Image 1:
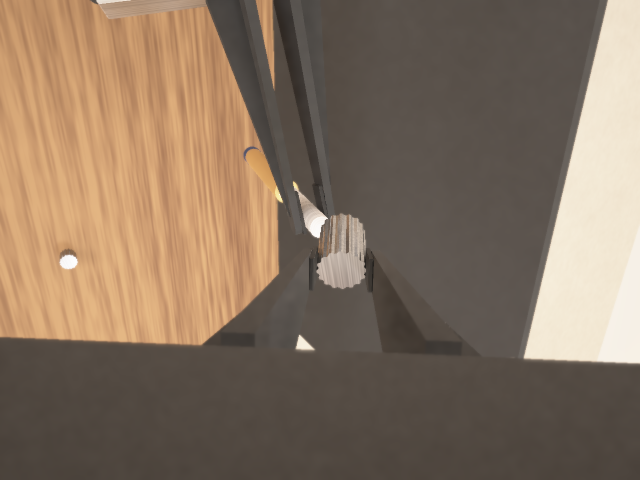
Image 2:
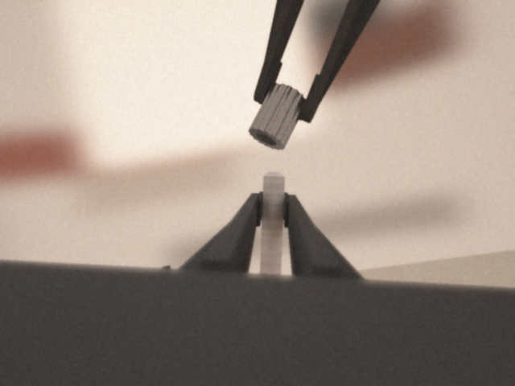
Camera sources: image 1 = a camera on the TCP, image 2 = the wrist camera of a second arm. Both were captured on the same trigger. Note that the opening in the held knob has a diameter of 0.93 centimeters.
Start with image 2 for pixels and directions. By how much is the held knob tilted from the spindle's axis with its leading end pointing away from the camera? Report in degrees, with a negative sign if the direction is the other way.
-13

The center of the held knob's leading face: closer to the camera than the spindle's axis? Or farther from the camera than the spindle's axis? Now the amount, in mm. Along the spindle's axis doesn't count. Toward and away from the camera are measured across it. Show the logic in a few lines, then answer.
Image 2: leading end at (266, 139), spindle at (274, 172)
Image 1: leading end at (342, 232), spindle at (322, 228)
Let g be the gap along the axis, d the offset away from image 2's camera, and s the offset to the right in image 2
s ≈ -3.8 mm
In image 2 it looks 13.0 mm out along the axis: 1.0 g - 0.04 d = 13.0
In image 1 it looks 6.0 mm out along the axis: 0.47 g + 0.76 d - 0.45 s = 6.0
Solving: g = 12.9 mm, d = -2.3 mm
Answer: 2.3 mm closer

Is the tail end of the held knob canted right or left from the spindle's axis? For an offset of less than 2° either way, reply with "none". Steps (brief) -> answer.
Leading end at (266, 139)
20 mm back along its center line: (287, 98)
If it were straight, that would be at (268, 89)
The difference has a component of 19.8 px right
At about 2.45 px/mm, that's 19.8 / 2.45 = 8.1 mm
Its tail end leans asin(8.1 / 20) = 24° that way, so its leading end points left
Answer: right

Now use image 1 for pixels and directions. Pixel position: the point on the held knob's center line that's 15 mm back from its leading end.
(341, 258)

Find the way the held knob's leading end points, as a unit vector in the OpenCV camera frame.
[0.06, -0.62, 0.79]

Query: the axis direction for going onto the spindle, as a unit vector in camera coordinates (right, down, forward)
[-0.32, -0.37, 0.87]

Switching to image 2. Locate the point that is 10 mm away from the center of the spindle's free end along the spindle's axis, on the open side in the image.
(275, 147)

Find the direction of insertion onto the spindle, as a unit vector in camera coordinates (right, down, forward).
[-0.04, 1.00, 0.03]

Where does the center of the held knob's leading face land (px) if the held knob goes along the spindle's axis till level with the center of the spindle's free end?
(264, 171)

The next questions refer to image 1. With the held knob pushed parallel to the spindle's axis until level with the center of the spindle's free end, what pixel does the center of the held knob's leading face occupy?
(330, 220)
